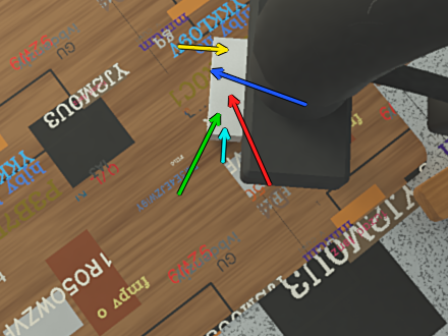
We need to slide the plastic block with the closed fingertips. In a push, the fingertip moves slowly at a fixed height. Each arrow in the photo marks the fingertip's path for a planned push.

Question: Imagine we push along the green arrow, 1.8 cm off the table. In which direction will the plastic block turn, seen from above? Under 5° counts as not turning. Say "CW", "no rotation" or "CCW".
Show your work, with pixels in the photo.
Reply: The push goes from [179, 193] to [218, 115].
In the photo, it goes mostly up.
The center of mass is at [227, 89].
The push's line passes through the center of mass.
Pushing up, through the center of mass, slides it with almost no turn.
Answer: no rotation
